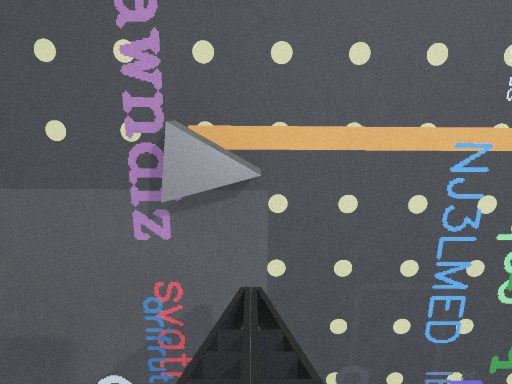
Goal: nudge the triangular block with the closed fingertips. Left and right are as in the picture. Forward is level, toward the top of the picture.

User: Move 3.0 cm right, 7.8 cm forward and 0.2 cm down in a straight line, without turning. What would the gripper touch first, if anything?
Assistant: Nothing
